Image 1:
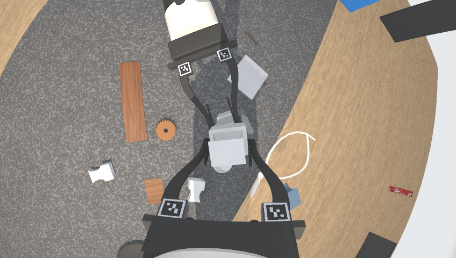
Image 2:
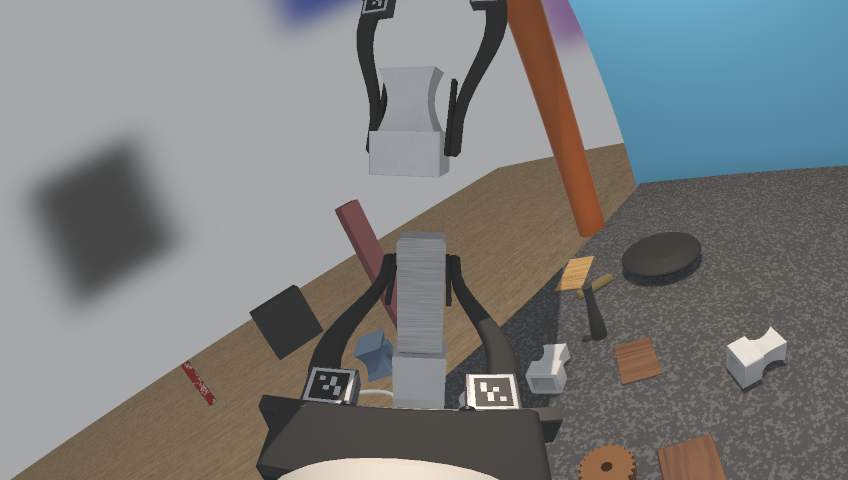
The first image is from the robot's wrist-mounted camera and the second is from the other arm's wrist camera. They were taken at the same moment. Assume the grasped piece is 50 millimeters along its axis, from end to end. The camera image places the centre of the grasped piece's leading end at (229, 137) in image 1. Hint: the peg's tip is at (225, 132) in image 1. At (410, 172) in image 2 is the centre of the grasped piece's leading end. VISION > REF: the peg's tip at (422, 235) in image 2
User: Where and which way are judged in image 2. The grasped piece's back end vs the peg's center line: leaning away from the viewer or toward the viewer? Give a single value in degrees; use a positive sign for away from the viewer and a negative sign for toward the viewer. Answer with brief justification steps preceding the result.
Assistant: If it were straight, the grasped piece would be seen about 84° from end-on
It's seen about 84° from end-on
Its back end leans 84 - 84 = 0°
So: 0
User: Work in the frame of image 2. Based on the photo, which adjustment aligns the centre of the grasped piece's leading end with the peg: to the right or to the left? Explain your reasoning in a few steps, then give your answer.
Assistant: Leading end at (410, 172), peg at (422, 235)
Gap along the axis ≈ 31.2 mm
Pushed straight on, it lands at (410, 234)
Its miss has a component of 12.2 px to the left
Scale that way ≈ 1.98 px/mm
Offset = 12.2 / 1.98 = 6.2 mm
So: right
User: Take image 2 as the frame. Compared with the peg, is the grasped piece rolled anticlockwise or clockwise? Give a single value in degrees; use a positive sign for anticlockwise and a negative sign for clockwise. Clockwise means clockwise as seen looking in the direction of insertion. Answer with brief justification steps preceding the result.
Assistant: Across its leading end, its midline runs from (378, 171) to (444, 174)
Matched to the peg, that would run from (376, 172) to (445, 173)
So it's rolled about 11° clockwise
So: -11
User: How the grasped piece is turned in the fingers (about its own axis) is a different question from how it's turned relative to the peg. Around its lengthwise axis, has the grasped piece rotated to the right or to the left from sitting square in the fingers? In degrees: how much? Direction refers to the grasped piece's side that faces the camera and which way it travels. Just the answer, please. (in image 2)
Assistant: right, 7°
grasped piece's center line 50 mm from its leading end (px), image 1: (227, 152)
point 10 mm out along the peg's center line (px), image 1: (225, 134)
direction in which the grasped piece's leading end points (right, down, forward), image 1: [0.05, -0.21, 0.98]
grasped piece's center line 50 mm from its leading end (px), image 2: (412, 71)
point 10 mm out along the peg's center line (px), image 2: (422, 215)
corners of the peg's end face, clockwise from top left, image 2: (403, 231), (442, 232), (442, 239), (401, 237)
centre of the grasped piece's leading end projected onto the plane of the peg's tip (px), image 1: (230, 130)
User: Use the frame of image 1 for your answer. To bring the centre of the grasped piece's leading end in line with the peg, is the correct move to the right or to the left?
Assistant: left
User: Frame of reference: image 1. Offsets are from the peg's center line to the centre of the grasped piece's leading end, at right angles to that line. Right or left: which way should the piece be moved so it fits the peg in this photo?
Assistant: left
